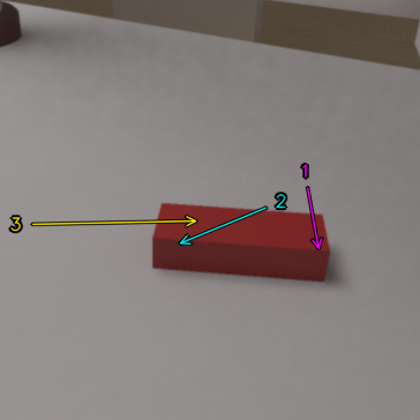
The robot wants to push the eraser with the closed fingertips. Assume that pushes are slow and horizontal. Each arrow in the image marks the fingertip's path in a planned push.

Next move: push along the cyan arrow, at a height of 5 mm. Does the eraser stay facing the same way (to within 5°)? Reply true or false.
false
